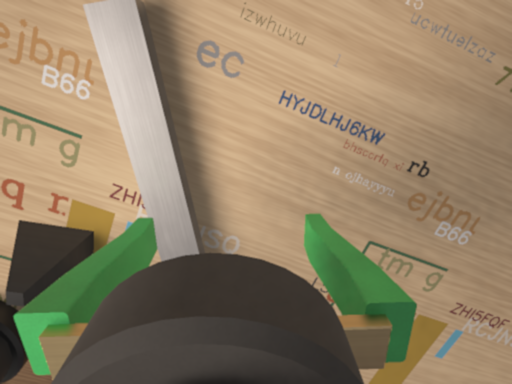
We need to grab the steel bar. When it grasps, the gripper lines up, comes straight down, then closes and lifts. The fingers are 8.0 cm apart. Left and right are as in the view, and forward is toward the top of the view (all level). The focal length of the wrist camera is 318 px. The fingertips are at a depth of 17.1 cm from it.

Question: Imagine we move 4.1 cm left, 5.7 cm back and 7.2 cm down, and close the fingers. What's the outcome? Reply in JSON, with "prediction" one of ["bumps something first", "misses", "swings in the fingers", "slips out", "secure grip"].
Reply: {"prediction": "swings in the fingers"}
